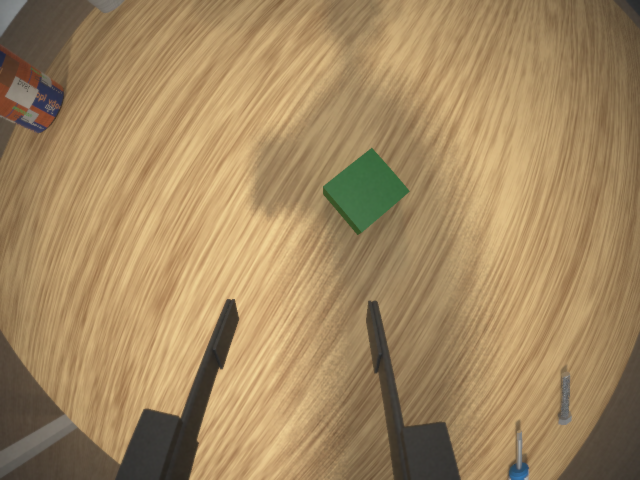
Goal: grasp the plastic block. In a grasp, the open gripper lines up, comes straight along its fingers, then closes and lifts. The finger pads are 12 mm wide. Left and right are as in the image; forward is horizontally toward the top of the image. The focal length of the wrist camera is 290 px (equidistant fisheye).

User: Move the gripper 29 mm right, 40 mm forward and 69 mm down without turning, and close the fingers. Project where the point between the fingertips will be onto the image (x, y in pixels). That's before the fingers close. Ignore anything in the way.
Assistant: [351, 232]

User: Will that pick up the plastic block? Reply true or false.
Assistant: false

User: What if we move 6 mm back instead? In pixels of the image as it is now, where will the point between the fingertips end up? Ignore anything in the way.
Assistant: [301, 323]

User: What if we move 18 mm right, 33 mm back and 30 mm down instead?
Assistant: [337, 356]

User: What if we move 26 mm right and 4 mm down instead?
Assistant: [358, 309]

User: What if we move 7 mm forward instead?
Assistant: [300, 295]
